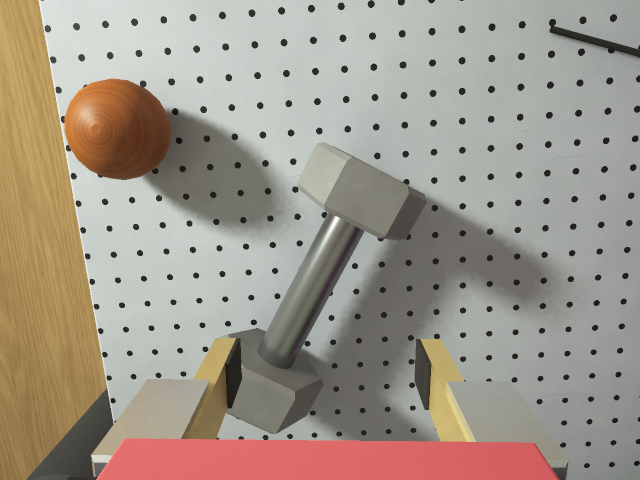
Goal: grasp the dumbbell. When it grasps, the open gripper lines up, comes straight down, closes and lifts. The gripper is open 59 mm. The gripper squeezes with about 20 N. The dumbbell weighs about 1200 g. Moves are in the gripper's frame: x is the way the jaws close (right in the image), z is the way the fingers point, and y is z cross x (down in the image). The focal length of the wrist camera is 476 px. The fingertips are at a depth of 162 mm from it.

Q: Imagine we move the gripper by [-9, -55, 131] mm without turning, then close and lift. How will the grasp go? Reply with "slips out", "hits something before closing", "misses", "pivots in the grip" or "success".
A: hits something before closing

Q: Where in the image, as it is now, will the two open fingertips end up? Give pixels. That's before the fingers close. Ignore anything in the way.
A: [261, 169] and [362, 169]

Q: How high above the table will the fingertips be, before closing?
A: 25 mm

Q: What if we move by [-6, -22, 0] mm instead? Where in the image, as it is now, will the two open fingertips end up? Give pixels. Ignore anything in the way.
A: [222, 298] and [400, 299]

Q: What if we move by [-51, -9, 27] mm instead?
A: [124, 304] and [273, 305]

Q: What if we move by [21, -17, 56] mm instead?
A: [309, 266] and [442, 266]

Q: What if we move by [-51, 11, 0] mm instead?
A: [96, 386] and [265, 387]

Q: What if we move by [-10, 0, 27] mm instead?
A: [228, 326] and [377, 327]

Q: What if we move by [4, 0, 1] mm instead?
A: [253, 356] and [425, 357]

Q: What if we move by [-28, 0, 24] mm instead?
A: [182, 329] and [332, 330]

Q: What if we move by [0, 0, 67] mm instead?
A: [266, 294] and [390, 295]
